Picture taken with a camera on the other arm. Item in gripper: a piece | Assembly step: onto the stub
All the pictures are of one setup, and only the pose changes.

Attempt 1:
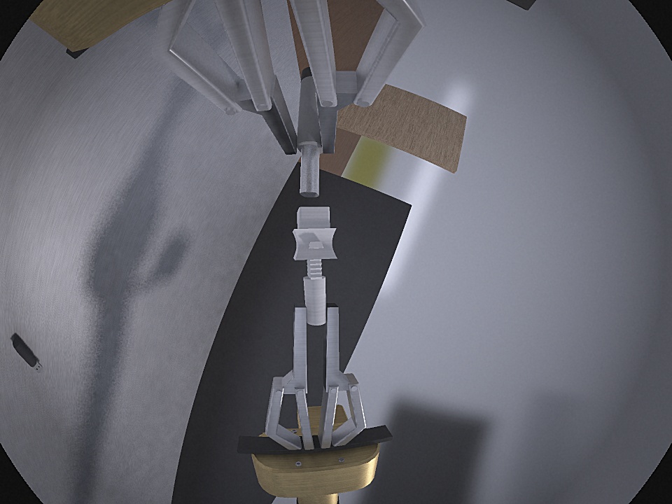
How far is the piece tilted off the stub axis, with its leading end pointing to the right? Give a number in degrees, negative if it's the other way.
-1.9
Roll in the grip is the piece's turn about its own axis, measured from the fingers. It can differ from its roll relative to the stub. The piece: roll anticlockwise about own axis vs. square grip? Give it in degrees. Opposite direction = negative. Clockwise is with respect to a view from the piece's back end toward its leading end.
-0.1
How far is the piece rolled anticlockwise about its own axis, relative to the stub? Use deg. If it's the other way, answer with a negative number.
-20.5
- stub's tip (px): [309, 194]
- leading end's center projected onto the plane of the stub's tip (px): [312, 196]

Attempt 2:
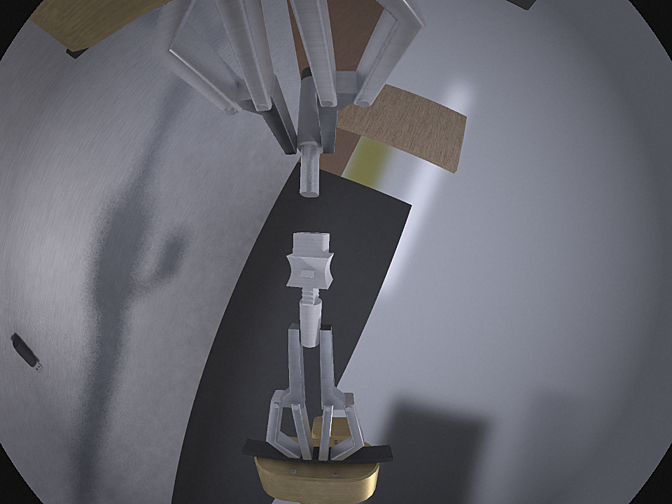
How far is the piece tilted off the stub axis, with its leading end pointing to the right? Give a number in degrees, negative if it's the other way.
1.7
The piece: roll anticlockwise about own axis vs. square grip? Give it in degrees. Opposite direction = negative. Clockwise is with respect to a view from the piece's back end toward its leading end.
5.0
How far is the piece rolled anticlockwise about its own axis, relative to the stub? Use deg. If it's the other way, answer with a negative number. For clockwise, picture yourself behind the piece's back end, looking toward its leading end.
-2.5
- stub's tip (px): [309, 194]
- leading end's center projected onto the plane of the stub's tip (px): [312, 194]

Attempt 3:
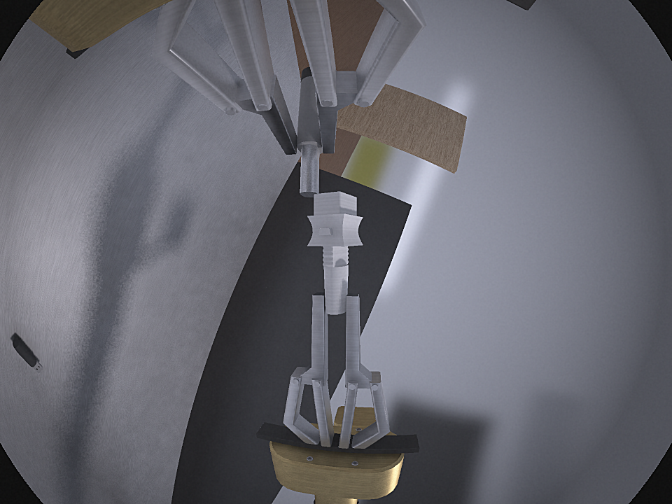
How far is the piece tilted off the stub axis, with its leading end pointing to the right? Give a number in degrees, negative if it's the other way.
-0.4
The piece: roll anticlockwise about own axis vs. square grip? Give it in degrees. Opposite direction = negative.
20.7
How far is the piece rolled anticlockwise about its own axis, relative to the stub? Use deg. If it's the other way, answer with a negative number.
20.7
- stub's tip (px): [309, 194]
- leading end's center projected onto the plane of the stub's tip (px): [336, 194]

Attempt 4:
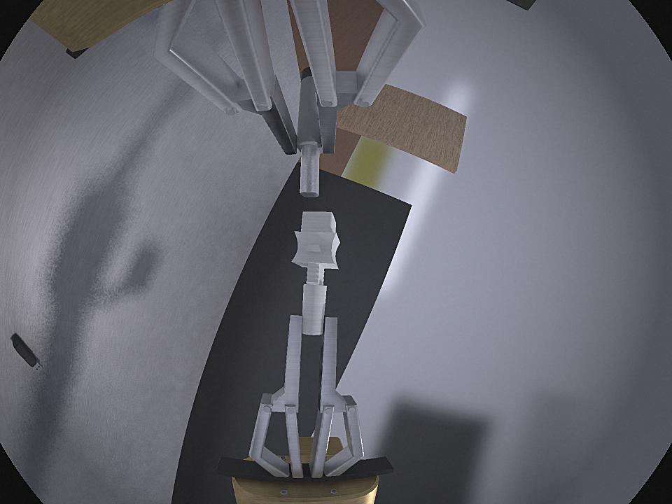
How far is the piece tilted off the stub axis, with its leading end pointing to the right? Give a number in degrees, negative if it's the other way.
4.4
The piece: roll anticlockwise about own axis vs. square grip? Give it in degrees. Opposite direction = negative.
16.8
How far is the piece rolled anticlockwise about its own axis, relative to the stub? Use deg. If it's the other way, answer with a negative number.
-2.1
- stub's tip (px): [309, 194]
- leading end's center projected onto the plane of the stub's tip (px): [320, 196]
